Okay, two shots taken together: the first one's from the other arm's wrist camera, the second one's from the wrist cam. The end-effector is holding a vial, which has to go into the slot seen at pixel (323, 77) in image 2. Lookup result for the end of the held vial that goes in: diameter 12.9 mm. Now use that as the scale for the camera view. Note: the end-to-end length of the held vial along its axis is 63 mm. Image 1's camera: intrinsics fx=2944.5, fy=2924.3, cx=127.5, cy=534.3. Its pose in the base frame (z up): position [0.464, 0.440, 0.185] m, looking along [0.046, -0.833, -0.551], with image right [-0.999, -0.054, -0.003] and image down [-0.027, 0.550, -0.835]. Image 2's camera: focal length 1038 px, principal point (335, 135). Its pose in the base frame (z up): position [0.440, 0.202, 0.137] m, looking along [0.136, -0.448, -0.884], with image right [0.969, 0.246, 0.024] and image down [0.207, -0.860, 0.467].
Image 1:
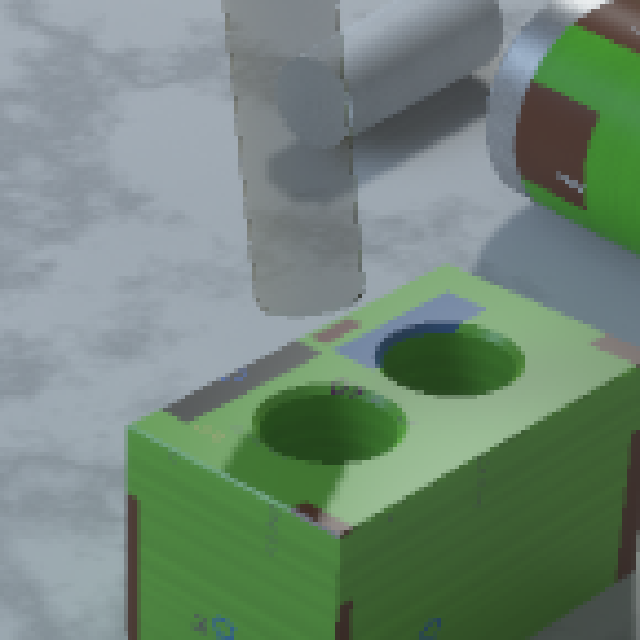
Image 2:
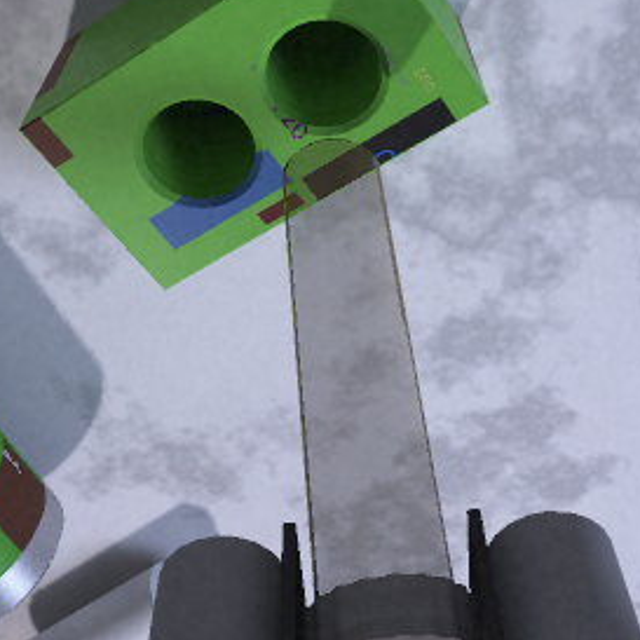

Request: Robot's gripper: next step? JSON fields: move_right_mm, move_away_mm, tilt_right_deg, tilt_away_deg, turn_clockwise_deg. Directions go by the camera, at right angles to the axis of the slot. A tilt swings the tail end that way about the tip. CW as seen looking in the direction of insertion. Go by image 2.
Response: {"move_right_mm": -0.4, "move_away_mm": -8.1, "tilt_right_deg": -4, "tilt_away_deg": -14, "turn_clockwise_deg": 0}
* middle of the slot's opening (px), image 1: (329, 422)
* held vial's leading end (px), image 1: (310, 302)
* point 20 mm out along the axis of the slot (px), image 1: (336, 272)
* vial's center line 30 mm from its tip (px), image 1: (285, 49)
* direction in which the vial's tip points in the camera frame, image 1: [0.12, 0.93, 0.35]
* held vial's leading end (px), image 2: (330, 171)
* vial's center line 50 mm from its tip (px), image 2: (376, 530)
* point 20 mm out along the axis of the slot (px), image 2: (326, 146)
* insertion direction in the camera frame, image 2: [-0.02, -0.47, 0.88]
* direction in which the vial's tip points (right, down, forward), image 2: [-0.09, -0.66, 0.74]
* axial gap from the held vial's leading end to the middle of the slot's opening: 11.9 mm
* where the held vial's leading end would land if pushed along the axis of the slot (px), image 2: (328, 129)
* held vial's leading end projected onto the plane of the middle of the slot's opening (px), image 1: (307, 389)
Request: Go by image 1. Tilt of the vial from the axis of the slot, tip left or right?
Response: right
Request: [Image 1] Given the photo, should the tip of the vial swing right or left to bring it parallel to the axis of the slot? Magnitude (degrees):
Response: left, 7°
